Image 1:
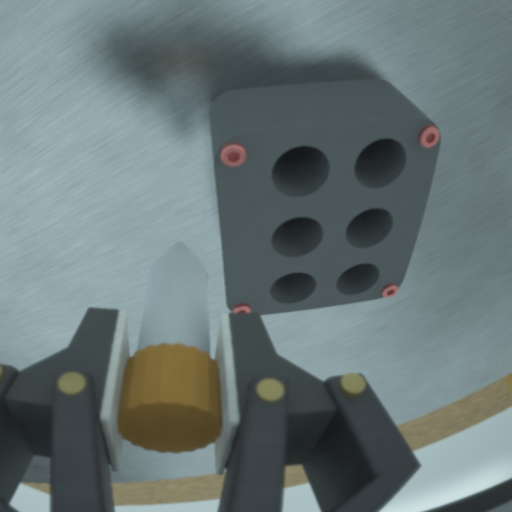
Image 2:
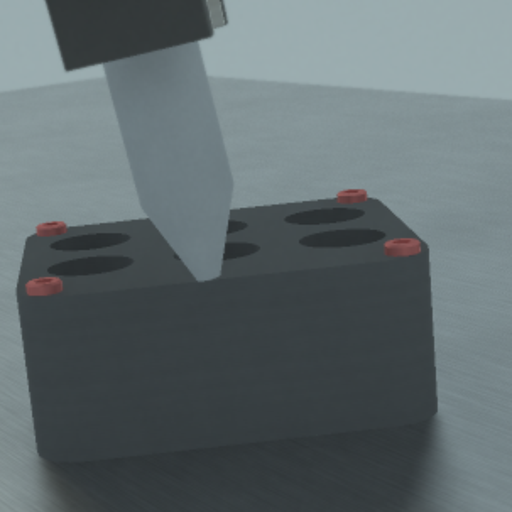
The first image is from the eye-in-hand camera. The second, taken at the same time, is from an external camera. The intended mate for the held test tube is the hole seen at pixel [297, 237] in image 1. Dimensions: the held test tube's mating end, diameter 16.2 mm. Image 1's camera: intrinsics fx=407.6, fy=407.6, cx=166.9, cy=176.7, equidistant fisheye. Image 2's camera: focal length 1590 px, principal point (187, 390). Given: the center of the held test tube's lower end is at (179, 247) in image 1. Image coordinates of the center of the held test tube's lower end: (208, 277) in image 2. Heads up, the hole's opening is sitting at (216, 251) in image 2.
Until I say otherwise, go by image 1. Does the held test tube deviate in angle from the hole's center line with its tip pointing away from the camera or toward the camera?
away
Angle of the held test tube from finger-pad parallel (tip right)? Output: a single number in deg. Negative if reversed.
1
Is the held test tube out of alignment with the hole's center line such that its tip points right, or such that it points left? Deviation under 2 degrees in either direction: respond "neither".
neither
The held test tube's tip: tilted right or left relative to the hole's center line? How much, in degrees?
left, 1 degree
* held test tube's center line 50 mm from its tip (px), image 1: (171, 381)
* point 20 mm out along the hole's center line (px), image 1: (310, 285)
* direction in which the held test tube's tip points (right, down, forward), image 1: [0.06, -0.42, 0.91]
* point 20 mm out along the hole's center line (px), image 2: (206, 149)
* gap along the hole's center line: 3.3 mm
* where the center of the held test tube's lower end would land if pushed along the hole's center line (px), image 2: (210, 296)
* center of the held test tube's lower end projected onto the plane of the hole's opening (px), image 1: (180, 240)
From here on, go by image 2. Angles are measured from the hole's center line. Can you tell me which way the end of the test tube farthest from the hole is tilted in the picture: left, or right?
Left
